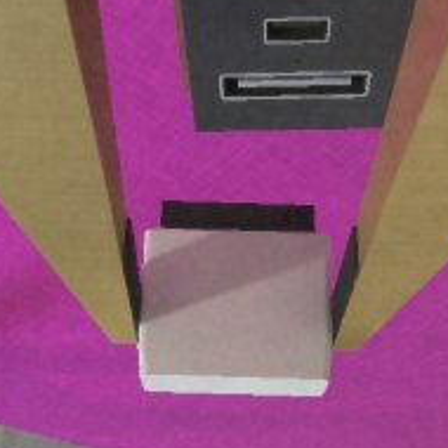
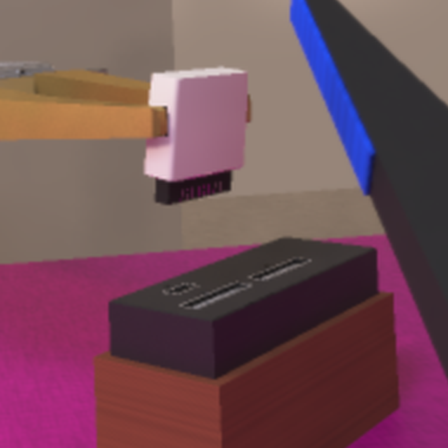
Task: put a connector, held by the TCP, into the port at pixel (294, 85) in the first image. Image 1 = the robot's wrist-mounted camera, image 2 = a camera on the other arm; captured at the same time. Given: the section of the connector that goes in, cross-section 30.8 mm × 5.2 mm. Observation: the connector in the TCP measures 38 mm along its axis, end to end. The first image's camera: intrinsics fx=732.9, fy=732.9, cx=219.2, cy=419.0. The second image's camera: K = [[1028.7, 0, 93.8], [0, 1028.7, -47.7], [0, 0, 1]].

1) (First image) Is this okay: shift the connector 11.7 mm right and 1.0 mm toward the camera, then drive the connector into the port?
No. Tilt the connector's tail end 8° toward the camera, pivoting on its leading end. Roll it 4° counterclockwise, as seen from its tail end. Then make that move, and push it straight in.
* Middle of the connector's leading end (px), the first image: [238, 209]
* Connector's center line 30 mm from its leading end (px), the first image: [234, 347]
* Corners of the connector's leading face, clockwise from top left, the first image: [161, 199], [315, 204], [311, 218], [163, 213]
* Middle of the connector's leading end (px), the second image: [193, 196]
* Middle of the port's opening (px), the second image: [217, 295]
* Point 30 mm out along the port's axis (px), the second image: [212, 197]
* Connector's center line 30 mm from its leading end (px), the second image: [199, 98]
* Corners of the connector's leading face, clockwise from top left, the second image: [154, 201], [218, 187], [231, 191], [167, 206]
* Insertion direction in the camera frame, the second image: [0.04, 1.00, -0.07]
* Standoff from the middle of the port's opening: 32.2 mm
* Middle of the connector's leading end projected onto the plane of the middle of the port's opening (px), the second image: [198, 304]
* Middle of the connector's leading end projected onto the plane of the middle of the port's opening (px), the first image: [241, 90]
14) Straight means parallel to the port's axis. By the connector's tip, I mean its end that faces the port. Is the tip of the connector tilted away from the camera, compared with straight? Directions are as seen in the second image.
Yes
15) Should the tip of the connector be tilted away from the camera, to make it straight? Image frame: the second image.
No
